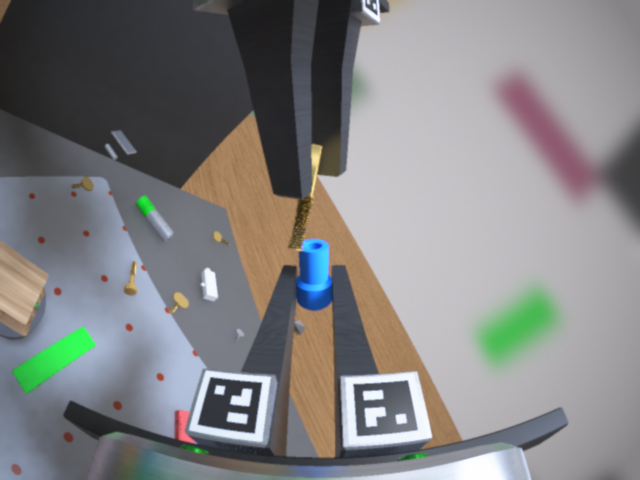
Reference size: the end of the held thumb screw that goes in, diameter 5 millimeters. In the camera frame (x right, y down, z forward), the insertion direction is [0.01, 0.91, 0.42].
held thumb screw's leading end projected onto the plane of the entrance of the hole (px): (295, 260)
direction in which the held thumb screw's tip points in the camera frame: [-0.20, 0.98, 0.03]
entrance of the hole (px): (313, 245)
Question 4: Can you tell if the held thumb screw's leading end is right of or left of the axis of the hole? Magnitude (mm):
left, 6 mm
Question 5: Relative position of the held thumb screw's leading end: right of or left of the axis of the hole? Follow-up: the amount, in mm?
left, 6 mm
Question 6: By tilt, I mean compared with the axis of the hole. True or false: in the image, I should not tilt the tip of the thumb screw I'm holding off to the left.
True
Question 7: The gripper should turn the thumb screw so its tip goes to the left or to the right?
So the tip goes to the right.
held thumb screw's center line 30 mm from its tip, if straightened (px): (291, 147)
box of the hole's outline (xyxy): [305, 242, 321, 249]
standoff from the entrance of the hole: 4 mm
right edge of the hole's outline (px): (321, 245)
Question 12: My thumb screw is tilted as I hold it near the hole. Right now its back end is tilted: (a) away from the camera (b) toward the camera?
a
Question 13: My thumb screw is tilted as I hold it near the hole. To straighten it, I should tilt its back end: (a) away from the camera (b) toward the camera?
b
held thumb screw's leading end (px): (295, 249)
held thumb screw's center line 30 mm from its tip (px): (315, 153)
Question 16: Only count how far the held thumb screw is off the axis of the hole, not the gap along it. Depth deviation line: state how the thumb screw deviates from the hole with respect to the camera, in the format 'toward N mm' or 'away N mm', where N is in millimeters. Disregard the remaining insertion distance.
toward 10 mm
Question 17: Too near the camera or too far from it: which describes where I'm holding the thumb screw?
Too near the camera.
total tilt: 26°
